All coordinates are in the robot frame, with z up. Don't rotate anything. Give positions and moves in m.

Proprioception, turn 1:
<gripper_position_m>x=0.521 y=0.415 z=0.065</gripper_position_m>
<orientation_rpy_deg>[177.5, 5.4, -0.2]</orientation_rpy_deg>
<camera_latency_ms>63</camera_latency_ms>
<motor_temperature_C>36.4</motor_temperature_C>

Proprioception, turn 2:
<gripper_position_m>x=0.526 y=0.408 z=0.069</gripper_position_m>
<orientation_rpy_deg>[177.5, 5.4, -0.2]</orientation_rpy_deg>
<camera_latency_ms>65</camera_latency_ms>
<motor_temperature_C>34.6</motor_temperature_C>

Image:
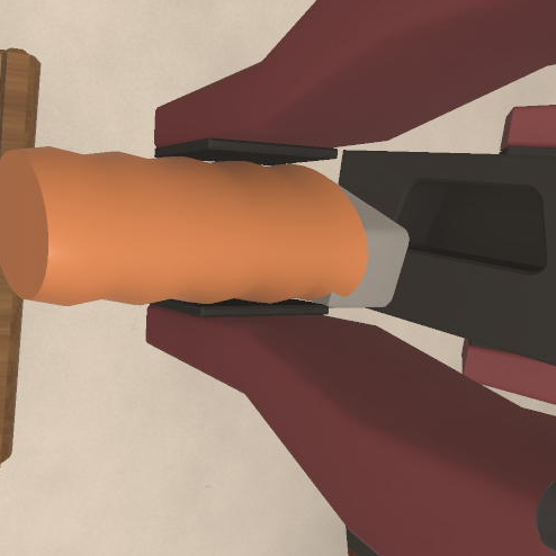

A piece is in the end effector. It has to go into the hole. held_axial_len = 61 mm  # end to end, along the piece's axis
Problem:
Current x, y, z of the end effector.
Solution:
x=0.526 y=0.408 z=0.069

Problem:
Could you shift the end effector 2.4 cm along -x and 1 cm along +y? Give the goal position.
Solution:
x=0.502 y=0.418 z=0.069

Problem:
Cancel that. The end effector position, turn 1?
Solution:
x=0.521 y=0.415 z=0.065
